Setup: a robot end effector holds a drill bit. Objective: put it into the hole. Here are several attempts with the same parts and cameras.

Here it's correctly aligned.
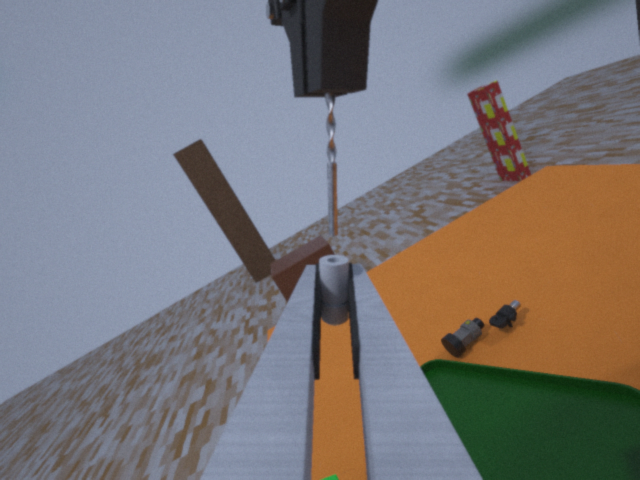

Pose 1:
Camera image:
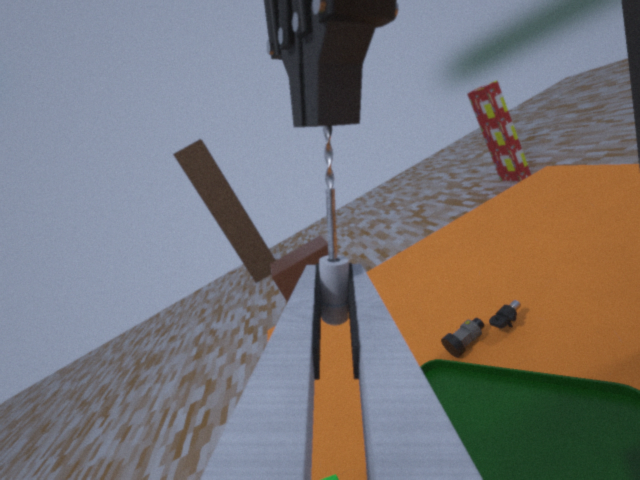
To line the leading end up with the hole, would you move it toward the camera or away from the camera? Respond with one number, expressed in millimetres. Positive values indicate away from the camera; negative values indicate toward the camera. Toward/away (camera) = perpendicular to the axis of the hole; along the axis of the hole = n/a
0

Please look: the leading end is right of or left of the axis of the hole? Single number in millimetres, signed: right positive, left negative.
0

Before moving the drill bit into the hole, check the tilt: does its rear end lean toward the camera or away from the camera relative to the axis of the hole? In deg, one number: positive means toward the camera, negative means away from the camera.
-7

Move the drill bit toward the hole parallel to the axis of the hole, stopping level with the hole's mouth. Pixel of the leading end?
[333, 259]

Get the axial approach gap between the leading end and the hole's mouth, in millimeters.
0 mm

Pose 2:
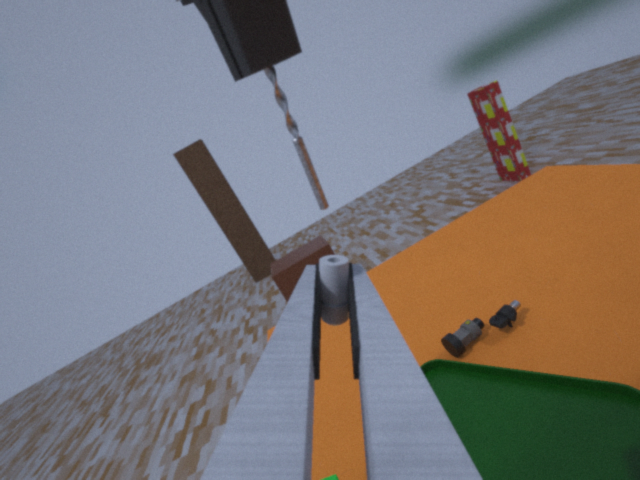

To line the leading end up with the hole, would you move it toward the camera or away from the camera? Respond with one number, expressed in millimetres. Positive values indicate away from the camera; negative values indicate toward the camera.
0

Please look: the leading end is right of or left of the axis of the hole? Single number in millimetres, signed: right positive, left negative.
-3

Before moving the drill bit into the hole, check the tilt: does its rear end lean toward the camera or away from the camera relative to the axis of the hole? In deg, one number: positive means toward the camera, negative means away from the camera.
12

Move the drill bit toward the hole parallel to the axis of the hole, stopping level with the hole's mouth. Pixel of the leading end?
[326, 260]

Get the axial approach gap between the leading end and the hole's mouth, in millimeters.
19 mm

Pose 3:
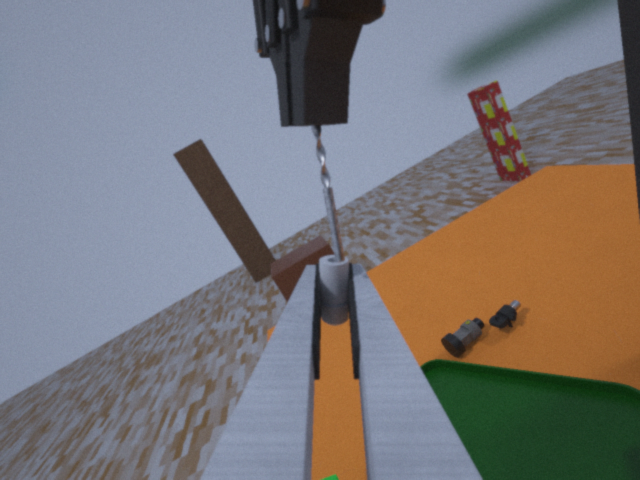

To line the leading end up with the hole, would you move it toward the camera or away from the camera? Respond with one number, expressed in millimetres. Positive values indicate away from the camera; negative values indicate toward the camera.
7

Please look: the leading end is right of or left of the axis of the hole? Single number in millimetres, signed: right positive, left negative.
2

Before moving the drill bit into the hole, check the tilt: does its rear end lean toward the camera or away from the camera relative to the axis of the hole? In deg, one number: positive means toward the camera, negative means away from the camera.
-12

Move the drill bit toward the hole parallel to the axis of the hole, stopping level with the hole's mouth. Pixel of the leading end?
[340, 266]

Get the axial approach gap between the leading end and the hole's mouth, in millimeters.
2 mm

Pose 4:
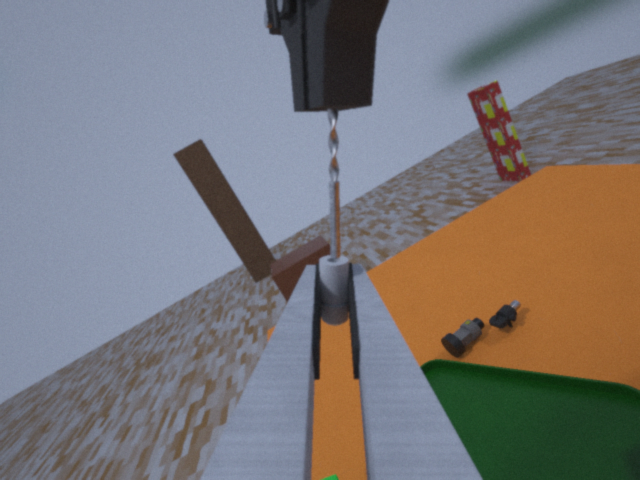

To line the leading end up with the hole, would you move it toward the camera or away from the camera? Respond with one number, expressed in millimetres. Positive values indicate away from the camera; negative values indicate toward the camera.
9

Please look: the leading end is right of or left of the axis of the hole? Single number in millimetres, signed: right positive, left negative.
1

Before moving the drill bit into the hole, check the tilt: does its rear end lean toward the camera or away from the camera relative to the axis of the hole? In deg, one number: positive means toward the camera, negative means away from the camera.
0

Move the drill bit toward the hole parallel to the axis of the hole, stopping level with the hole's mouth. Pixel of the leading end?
[335, 269]

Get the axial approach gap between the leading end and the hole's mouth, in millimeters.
4 mm

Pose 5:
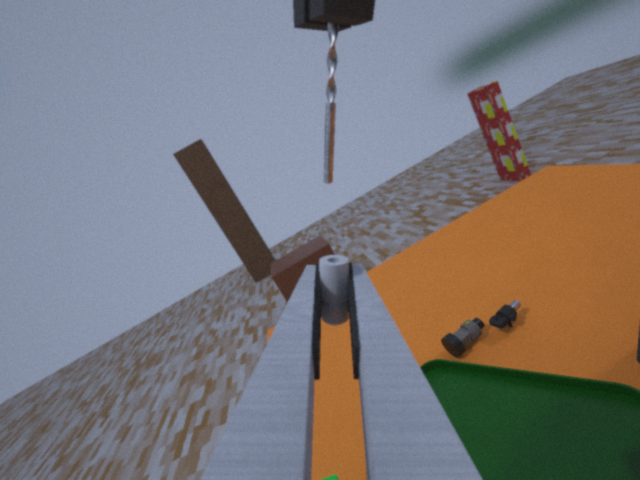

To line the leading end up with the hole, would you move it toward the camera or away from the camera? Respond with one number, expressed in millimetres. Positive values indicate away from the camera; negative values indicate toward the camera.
-2

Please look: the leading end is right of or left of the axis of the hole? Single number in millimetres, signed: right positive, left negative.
-1

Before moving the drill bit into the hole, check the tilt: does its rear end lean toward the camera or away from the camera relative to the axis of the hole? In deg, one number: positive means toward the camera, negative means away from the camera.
6

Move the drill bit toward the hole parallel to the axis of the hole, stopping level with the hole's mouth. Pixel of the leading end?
[329, 258]

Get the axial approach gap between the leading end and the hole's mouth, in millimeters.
27 mm
